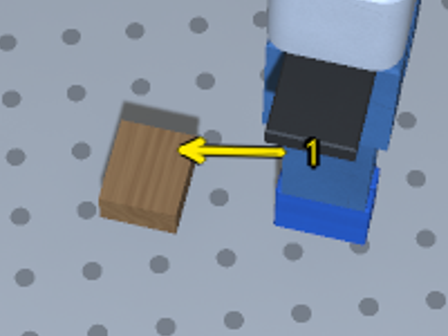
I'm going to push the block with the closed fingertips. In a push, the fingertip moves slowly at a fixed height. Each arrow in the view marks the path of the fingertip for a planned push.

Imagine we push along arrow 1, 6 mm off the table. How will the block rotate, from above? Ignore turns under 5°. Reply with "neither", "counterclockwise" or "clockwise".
counterclockwise
